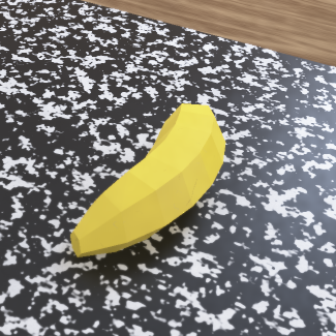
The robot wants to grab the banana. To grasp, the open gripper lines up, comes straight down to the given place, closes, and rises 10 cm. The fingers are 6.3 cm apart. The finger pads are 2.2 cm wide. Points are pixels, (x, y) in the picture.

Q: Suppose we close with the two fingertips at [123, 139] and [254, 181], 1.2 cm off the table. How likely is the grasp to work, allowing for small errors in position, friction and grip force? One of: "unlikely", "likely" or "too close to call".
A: too close to call
